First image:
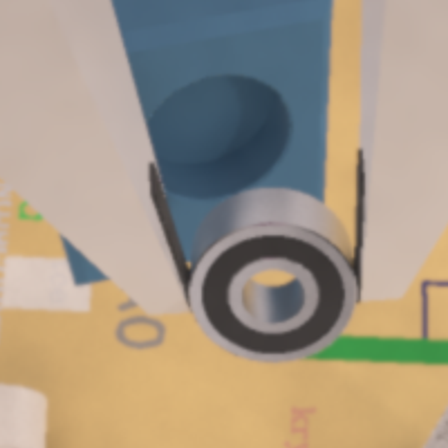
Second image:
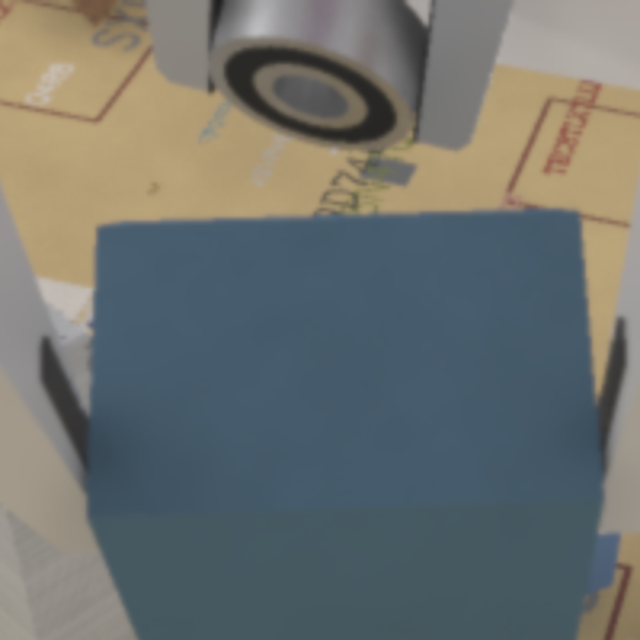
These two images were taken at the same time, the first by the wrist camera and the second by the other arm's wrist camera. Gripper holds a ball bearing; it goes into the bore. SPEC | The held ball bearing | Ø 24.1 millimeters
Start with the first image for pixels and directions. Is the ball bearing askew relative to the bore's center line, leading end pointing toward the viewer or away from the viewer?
Away

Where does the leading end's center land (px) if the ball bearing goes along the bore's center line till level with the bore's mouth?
[216, 129]

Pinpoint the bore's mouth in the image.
[217, 142]

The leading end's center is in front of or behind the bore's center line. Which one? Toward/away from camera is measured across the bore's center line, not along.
In front

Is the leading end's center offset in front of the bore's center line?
Yes

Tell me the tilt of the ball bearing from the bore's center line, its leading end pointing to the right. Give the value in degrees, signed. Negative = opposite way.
+12

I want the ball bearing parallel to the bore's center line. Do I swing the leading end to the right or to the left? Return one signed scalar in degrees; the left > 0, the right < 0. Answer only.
+12

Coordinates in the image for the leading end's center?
[272, 260]

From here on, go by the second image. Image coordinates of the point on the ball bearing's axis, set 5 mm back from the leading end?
[321, 56]

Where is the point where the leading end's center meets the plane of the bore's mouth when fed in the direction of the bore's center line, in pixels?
[314, 318]

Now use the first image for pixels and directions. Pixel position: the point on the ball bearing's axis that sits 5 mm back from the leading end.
[272, 279]

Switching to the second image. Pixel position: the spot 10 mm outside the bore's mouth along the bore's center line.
[314, 256]

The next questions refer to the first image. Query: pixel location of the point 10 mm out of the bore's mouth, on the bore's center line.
[235, 183]

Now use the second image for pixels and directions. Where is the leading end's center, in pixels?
[310, 96]

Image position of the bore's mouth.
[316, 332]

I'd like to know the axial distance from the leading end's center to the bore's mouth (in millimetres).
30 mm
